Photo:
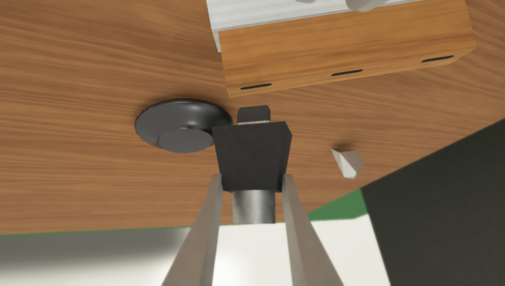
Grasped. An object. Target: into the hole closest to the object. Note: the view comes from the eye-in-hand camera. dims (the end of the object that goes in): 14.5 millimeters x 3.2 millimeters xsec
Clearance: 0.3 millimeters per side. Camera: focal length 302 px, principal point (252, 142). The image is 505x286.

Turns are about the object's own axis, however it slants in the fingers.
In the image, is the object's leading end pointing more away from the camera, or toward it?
Away
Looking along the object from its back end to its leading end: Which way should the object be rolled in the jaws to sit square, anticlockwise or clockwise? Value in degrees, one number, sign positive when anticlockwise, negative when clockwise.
-15
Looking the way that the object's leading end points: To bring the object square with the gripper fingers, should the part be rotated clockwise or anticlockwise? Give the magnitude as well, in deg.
Clockwise, 15°
